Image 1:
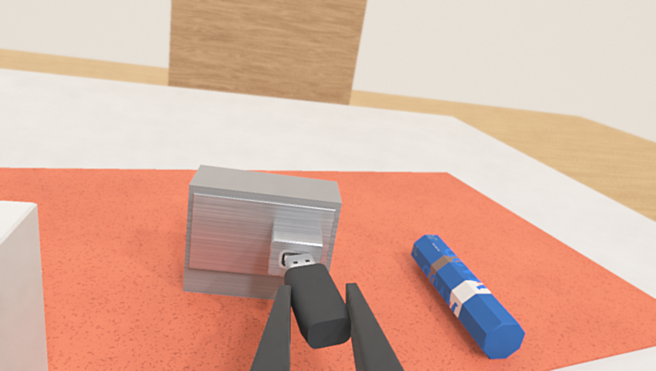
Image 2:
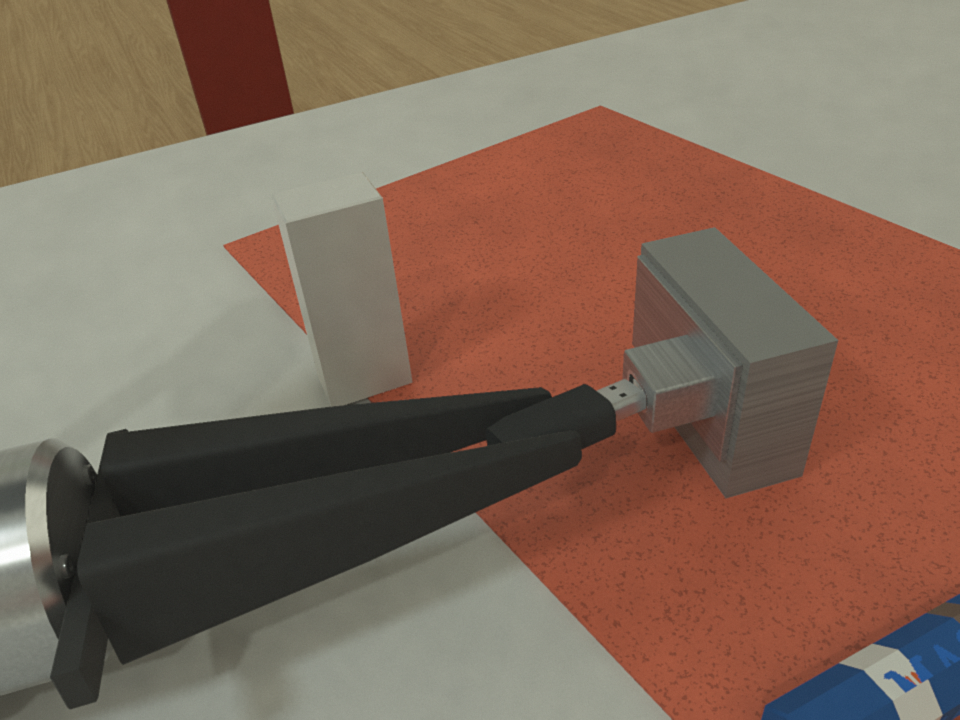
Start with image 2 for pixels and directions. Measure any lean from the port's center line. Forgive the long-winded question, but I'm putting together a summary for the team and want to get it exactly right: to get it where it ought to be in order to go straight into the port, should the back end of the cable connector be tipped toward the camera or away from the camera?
Away

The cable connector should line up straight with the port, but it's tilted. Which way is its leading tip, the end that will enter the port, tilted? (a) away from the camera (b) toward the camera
a

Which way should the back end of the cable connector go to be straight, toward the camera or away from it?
Away from the camera, by 10°.

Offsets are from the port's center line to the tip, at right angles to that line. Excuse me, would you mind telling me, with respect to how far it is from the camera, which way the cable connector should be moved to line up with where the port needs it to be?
Farther from the camera

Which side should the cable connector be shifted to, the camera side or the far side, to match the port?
The far side, 1.1 mm.

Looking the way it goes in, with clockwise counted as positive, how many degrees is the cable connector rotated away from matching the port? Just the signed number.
-9

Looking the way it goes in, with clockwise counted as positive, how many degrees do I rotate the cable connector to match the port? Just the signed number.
+9

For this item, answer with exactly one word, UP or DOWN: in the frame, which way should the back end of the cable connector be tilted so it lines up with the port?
UP
